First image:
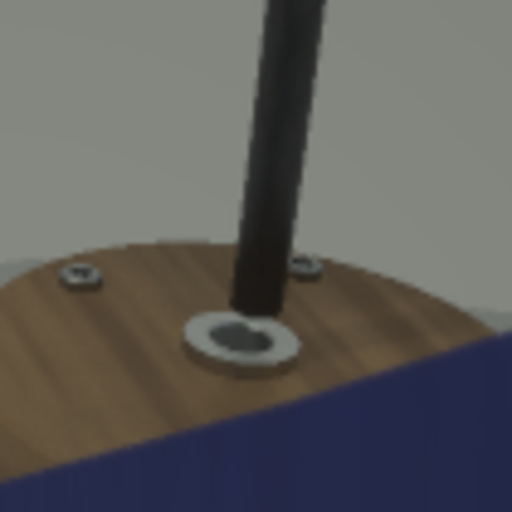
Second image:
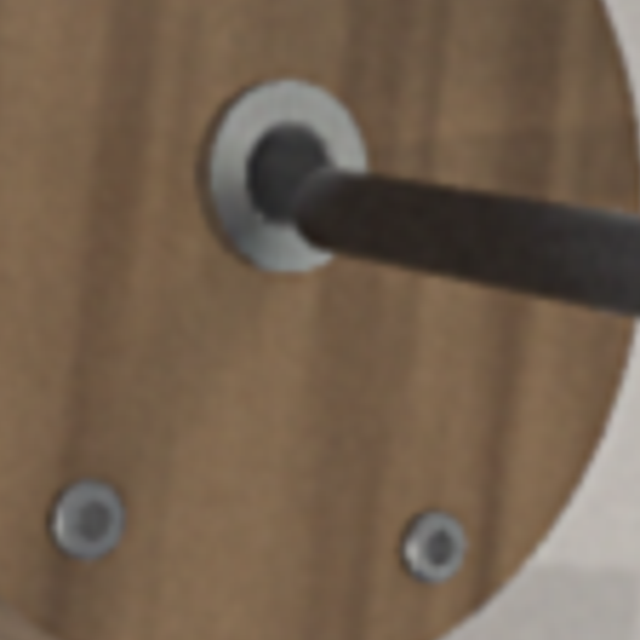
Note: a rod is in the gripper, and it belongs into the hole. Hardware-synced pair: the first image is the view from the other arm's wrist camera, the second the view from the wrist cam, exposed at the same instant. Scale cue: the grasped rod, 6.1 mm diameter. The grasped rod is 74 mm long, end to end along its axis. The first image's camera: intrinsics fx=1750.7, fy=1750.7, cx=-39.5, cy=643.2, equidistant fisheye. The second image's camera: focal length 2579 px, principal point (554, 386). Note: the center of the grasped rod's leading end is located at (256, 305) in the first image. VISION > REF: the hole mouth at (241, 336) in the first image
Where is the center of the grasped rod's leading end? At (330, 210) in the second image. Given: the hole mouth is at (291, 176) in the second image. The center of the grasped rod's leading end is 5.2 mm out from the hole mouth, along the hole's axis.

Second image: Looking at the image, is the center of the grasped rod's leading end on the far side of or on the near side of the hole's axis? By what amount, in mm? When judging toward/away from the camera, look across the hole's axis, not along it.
0 mm
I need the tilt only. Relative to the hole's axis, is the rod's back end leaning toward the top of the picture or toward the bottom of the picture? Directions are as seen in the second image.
Down
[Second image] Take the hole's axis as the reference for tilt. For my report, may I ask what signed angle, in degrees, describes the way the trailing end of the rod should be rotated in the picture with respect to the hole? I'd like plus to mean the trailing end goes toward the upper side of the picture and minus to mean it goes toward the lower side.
+6°
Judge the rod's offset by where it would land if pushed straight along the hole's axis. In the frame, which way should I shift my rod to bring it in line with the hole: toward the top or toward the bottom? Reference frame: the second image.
top
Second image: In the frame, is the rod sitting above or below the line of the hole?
Below
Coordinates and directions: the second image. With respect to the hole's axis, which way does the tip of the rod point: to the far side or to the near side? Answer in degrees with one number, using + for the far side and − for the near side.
5
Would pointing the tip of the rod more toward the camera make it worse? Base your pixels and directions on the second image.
No
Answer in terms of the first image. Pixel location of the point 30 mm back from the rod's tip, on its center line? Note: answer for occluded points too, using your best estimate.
(287, 66)
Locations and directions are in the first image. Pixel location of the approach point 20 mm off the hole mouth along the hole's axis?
(264, 177)
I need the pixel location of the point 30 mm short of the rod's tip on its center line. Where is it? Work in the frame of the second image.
(578, 256)
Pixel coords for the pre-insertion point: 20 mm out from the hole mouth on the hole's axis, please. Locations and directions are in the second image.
(462, 171)
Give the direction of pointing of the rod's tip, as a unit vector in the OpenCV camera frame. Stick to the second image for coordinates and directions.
[-0.58, -0.15, 0.80]
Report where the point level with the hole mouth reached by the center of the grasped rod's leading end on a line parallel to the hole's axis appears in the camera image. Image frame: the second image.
(288, 210)
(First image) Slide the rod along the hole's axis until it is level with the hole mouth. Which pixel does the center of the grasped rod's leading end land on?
(250, 346)
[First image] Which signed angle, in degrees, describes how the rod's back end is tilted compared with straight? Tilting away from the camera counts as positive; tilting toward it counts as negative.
-7°
